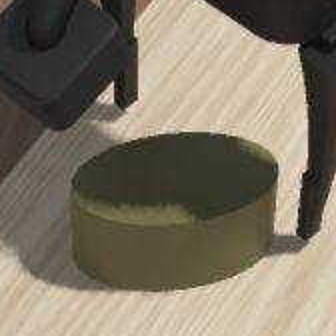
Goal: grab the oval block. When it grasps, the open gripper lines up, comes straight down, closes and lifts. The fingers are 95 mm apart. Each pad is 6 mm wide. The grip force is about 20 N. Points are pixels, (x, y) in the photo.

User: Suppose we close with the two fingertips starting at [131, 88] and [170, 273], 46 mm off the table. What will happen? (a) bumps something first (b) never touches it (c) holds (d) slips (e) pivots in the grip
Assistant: b
